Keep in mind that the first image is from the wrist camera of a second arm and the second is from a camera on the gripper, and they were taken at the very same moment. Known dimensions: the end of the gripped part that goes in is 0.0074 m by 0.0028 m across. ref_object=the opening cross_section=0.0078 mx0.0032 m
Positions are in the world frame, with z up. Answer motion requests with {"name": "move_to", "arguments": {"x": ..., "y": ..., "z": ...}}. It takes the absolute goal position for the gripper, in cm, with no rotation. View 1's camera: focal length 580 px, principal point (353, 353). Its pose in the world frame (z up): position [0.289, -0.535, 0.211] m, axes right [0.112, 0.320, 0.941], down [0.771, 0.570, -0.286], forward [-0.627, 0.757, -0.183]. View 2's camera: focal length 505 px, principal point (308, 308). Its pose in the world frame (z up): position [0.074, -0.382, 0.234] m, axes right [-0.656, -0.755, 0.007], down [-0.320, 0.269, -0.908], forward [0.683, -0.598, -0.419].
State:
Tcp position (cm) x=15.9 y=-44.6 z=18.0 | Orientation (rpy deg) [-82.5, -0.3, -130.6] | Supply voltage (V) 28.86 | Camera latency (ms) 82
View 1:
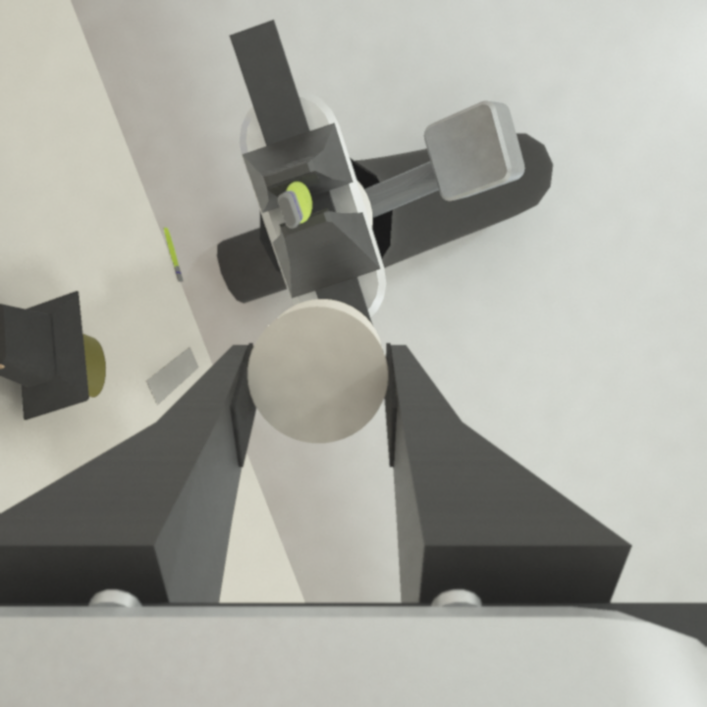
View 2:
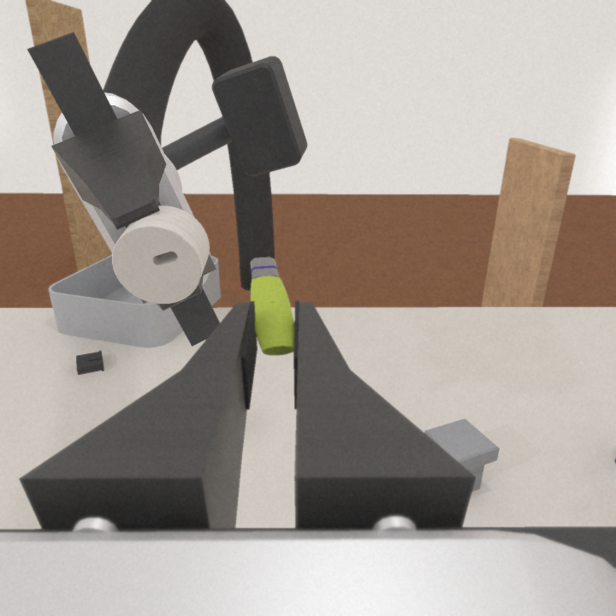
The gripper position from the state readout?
x=15.9 y=-44.6 z=18.0
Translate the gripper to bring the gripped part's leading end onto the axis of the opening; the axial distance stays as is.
{"name": "move_to", "arguments": {"x": 17.8, "y": -42.4, "z": 18.0}}
